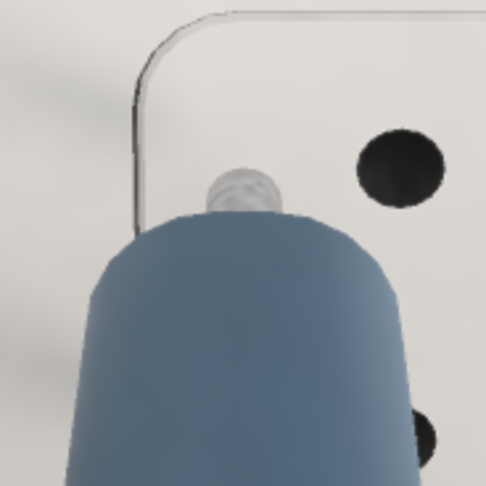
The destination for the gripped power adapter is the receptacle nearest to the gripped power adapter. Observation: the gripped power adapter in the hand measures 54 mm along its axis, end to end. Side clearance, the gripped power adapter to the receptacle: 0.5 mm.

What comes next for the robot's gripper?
Shift the gripped power adapter 9.3 mm to the right and 1.1 mm away from the viewer. Then push it straight in.

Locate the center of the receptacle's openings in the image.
x=397, y=308

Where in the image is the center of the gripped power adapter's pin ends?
x=244, y=341

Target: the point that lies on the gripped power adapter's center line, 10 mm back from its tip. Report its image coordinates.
x=243, y=449

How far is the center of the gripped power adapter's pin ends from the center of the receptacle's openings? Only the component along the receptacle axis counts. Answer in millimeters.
4.2 mm

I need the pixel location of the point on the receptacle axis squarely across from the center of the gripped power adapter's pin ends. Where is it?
x=402, y=349

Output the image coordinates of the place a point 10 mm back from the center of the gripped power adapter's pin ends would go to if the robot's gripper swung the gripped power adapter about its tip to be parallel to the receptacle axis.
x=244, y=451

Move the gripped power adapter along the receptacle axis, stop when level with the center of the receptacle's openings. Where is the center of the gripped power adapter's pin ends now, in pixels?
x=244, y=300
